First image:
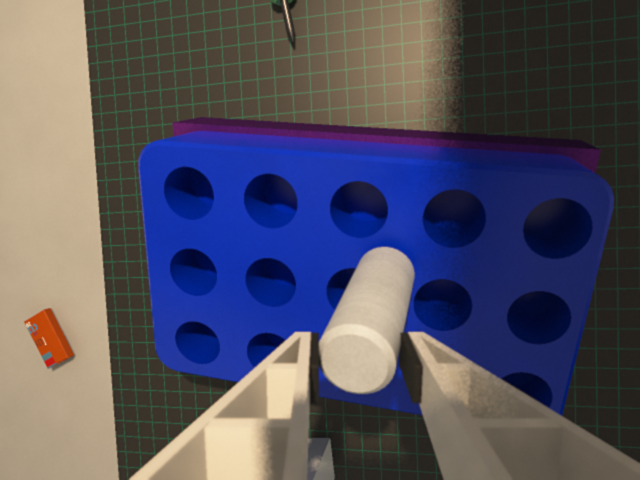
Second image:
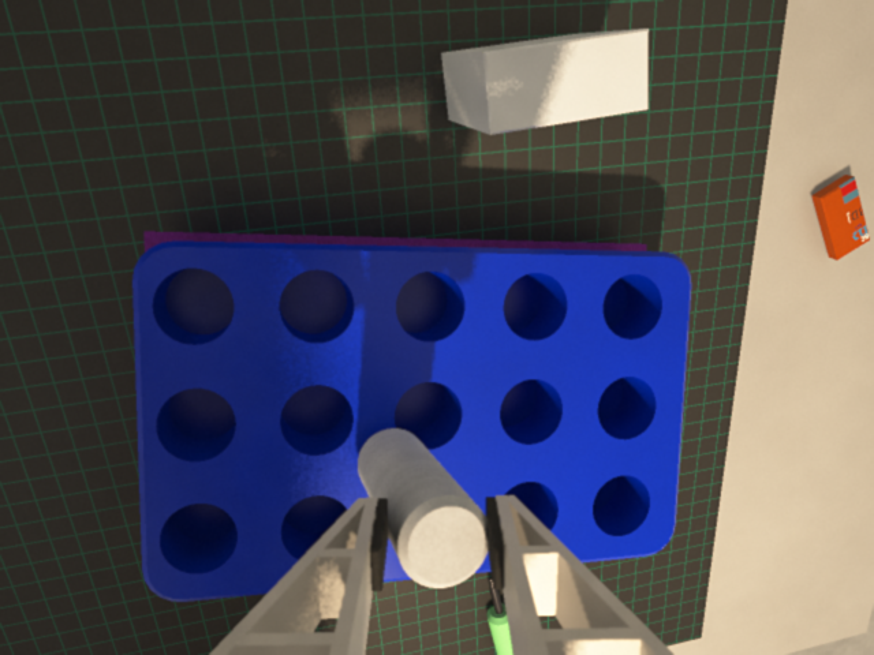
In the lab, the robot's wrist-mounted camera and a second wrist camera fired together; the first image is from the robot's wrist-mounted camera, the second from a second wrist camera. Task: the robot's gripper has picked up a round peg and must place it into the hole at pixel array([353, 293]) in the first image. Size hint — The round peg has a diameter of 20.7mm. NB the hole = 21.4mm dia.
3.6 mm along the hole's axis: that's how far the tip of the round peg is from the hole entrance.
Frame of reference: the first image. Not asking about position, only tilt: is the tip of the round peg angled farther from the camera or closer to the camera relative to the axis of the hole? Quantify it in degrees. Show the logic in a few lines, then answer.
If it were straight, the round peg would be seen about 23° from end-on
It's seen about 24° from end-on
Its back end leans 24 - 23 = 1° farther from the camera, so its tip points closer to the camera
Answer: closer, 1°
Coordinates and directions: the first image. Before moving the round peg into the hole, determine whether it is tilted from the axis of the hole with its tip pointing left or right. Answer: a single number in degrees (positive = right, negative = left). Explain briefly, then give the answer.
Tip at (386, 271)
50 mm back along its center line: (361, 343)
If it were straight, that would be at (367, 342)
The difference has a component of 5.5 px left
At about 3.73 px/mm, that's 5.5 / 3.73 = 1.5 mm
Its back end leans asin(1.5 / 50) = 2° that way, so its tip points right
Answer: 2
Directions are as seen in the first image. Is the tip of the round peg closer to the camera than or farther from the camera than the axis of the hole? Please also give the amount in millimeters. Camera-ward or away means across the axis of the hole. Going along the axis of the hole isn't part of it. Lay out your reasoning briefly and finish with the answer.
The first image: tip at (386, 271), hole at (353, 293)
The second image: tip at (390, 460), hole at (428, 416)
Let g be the gap along the axis, d the offset away from the first image's camera, and s the offset to the right in the first image
s ≈ 9.1 mm
In the first image it looks -11.9 mm out along the axis: 0.45 g + 0.89 d - 0.05 s = -11.9
In the second image it looks 2.4 mm out along the axis: 0.33 g - 0.55 d - 0.76 s = 2.4
Solving: g = 3.7 mm, d = -14.7 mm
Answer: closer, 14.7 mm
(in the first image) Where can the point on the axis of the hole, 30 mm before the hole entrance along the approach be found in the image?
(338, 332)
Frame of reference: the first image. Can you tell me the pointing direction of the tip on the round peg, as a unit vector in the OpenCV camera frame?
[0.26, -0.33, 0.91]
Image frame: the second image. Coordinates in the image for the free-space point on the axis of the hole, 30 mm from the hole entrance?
(453, 444)
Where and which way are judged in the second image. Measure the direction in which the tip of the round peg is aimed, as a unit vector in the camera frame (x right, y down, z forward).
[-0.27, -0.11, 0.96]
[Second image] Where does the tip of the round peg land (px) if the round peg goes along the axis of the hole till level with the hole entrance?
(389, 457)
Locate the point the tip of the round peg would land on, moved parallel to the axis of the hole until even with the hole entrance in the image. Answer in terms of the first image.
(387, 268)
